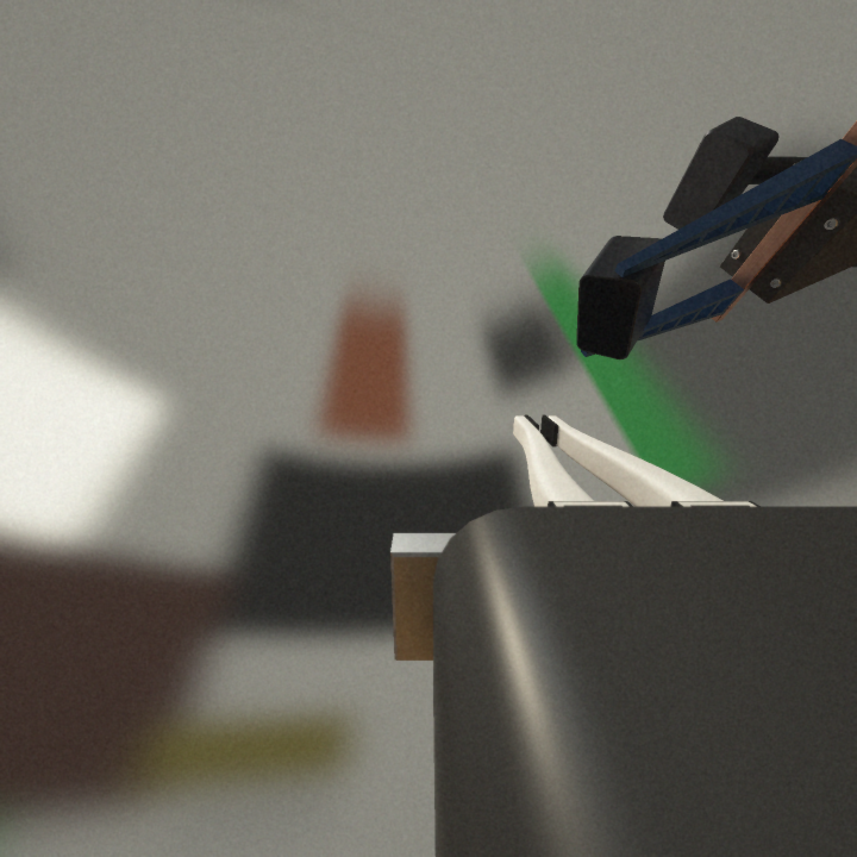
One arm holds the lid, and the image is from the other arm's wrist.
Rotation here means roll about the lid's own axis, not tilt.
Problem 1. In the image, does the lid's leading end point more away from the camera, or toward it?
Toward
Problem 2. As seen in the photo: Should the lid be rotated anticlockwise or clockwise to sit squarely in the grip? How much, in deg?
Clockwise, 14°
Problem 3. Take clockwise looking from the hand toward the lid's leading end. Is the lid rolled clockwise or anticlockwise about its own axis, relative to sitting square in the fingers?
Clockwise
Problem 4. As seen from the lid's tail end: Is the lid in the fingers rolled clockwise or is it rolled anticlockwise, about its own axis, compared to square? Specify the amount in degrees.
Clockwise, 14°
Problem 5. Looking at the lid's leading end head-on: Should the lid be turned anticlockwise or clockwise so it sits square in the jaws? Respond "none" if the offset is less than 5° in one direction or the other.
Clockwise
